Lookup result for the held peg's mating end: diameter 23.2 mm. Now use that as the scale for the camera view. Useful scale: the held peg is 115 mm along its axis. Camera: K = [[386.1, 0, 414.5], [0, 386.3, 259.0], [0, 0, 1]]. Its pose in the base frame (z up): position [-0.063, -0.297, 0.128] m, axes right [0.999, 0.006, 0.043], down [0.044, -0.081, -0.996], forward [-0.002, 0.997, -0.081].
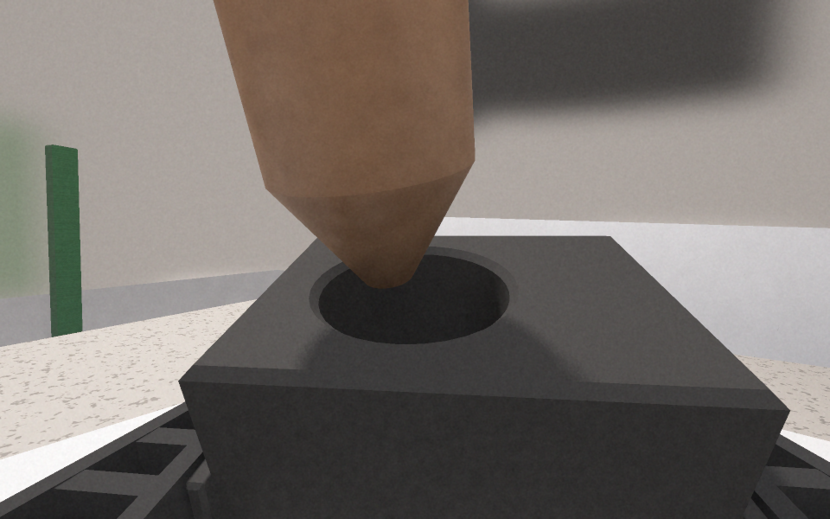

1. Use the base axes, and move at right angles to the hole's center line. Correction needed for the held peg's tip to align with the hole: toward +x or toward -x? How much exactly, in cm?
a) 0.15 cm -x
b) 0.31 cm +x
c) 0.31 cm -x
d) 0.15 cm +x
b
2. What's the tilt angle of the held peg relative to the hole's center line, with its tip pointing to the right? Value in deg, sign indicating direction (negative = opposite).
4
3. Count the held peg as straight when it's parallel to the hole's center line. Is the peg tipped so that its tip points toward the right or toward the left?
Its tip points toward the right.
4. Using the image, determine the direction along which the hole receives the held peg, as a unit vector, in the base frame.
[0.08, 0.32, -0.94]
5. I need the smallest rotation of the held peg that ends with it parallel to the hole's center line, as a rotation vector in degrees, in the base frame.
[-2, 4, 1]
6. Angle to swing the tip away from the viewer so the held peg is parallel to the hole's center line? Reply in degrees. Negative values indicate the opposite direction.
-1
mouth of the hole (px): (413, 283)
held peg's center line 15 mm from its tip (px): (370, 157)
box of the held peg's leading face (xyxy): [364, 265, 412, 288]
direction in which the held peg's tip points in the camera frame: [0.11, 0.90, 0.42]
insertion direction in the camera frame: [0.04, 0.92, 0.39]
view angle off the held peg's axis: 63 degrees
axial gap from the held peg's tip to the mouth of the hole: 0.18 cm
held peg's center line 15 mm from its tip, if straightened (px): (380, 156)
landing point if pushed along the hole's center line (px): (389, 288)
